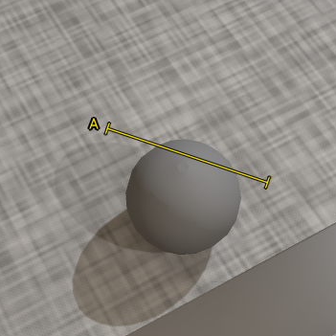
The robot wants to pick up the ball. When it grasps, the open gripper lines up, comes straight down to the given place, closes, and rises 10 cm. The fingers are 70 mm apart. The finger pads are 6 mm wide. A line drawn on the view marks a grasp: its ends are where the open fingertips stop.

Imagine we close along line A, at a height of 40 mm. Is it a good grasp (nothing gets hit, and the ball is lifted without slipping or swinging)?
No.
